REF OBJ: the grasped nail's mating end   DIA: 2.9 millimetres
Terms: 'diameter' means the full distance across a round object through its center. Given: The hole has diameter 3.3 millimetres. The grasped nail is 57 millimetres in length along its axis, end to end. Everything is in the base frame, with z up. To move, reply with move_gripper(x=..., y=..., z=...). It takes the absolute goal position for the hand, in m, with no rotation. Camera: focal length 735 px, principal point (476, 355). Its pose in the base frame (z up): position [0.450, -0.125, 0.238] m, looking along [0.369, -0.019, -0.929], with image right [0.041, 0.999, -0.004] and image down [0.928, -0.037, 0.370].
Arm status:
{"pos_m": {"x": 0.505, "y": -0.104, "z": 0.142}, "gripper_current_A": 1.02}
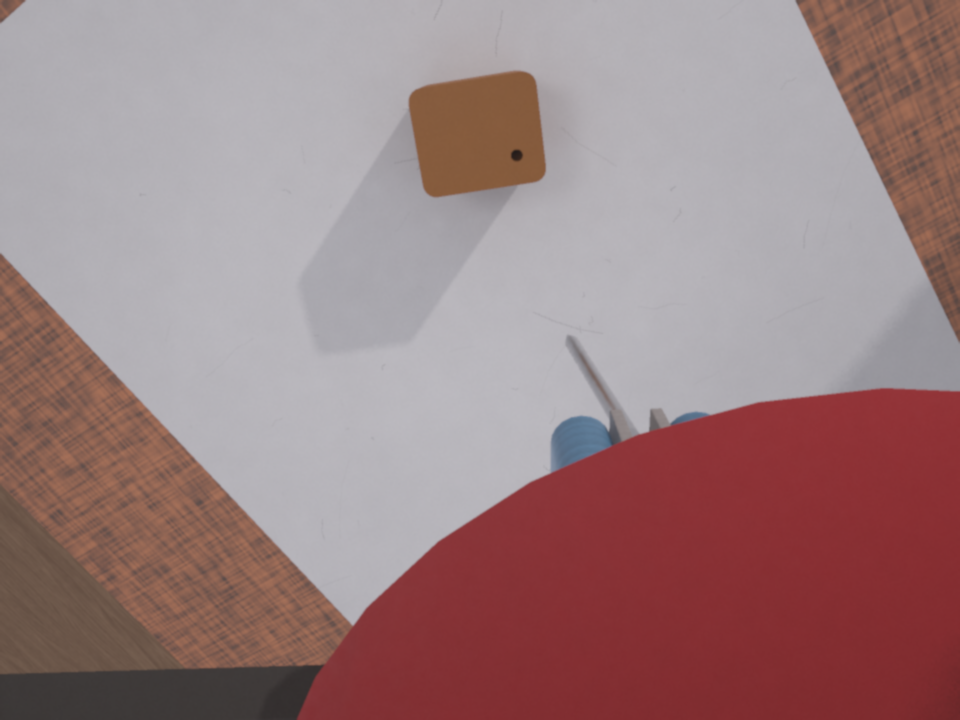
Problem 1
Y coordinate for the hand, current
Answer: -0.104 m
